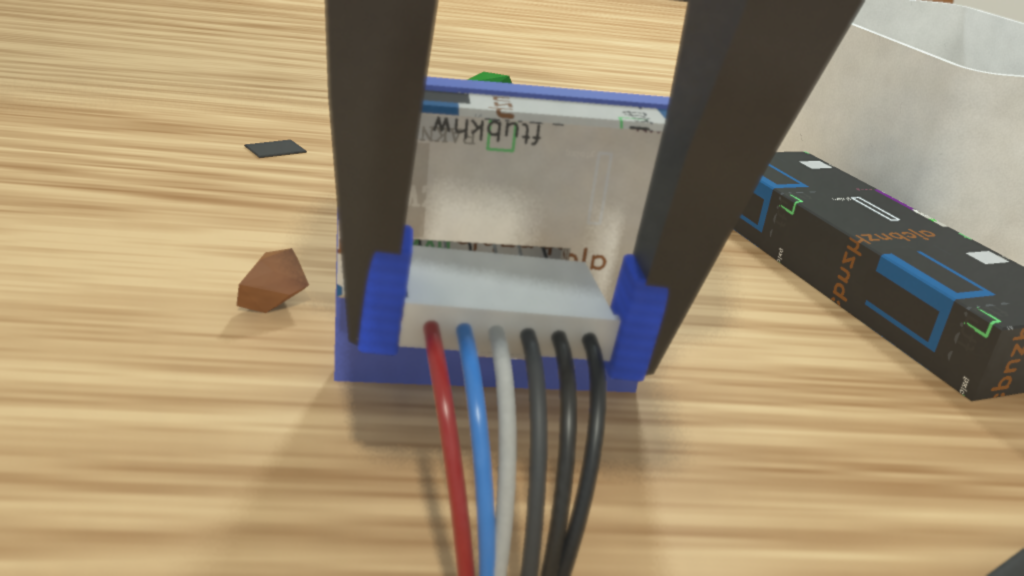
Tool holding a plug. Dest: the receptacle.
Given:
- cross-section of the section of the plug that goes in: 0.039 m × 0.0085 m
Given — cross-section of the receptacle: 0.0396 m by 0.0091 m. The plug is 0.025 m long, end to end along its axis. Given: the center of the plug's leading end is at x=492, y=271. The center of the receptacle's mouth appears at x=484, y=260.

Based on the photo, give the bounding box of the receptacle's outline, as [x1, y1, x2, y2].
[397, 238, 570, 282]

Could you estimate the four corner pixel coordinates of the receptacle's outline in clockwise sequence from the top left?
x=399, y=238, x=570, y=248, x=565, y=282, x=397, y=273

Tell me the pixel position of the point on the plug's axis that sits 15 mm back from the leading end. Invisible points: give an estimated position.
x=503, y=305

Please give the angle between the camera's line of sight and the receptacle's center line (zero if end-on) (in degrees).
26 degrees

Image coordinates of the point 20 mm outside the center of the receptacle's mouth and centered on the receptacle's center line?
x=490, y=301

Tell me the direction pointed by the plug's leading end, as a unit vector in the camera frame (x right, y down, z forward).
[-0.16, -0.47, 0.87]

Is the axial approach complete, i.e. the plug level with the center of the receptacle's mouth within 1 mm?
no

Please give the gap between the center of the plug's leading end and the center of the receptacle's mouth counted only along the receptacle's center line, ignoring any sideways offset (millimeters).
19.3 mm

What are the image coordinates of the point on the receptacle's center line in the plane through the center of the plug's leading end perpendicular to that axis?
x=490, y=300

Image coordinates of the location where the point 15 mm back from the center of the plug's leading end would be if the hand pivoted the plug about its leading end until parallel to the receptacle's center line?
x=497, y=305

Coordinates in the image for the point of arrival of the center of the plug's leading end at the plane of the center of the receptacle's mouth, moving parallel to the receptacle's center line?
x=485, y=233

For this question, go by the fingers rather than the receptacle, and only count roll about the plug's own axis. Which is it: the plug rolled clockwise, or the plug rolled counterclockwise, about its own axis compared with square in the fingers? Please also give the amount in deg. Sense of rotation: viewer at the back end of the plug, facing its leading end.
0 degrees

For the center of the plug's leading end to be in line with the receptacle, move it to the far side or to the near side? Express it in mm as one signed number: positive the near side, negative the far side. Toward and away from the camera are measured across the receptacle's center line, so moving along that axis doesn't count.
-6.8

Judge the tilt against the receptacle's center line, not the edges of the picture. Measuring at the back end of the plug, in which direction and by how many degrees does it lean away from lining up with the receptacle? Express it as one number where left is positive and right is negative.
-4°

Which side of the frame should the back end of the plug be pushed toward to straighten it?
Left

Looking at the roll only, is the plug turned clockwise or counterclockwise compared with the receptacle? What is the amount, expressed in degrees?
clockwise, 4 degrees

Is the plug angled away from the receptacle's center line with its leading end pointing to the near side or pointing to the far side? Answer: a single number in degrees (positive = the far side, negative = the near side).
-1

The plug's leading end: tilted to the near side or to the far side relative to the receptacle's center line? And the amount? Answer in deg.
near side, 1 degree
